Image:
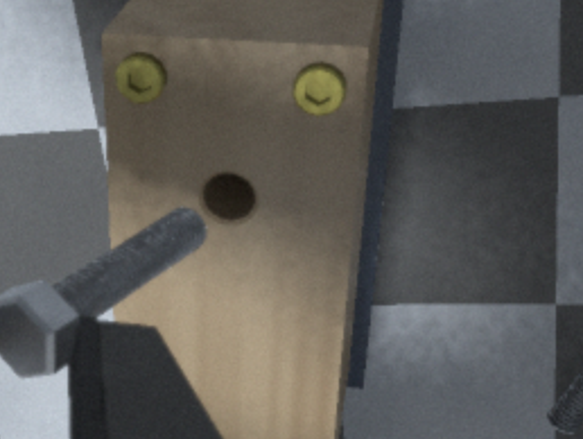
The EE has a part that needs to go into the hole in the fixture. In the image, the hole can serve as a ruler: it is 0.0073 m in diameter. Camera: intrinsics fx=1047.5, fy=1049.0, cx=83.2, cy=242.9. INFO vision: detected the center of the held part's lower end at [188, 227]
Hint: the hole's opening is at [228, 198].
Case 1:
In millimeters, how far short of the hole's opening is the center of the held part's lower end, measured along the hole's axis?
10.8 mm

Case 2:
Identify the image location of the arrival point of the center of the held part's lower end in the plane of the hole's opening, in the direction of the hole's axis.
[205, 190]

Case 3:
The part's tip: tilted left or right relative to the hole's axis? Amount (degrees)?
20.9° right

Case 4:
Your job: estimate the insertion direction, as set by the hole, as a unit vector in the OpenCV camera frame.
[0.29, -0.49, 0.82]

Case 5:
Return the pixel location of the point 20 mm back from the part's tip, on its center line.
[94, 289]

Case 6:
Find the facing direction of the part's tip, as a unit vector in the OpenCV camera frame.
[0.62, -0.37, 0.69]
